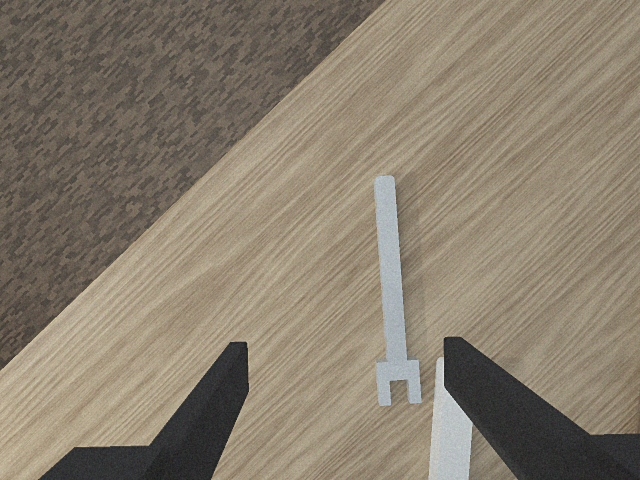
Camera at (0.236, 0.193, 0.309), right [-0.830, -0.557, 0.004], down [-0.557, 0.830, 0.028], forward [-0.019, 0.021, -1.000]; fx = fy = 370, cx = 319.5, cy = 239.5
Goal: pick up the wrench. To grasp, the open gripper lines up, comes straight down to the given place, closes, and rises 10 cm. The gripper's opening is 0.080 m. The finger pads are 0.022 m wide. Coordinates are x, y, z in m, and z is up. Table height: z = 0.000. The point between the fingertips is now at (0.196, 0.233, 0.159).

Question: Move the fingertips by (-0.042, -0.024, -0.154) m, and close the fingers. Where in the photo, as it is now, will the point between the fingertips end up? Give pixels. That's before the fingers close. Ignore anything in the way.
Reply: (390, 300)

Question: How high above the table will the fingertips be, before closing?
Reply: 0.005 m

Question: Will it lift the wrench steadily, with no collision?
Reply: Yes

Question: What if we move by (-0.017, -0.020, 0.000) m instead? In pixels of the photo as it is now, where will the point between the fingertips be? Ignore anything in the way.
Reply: (408, 346)
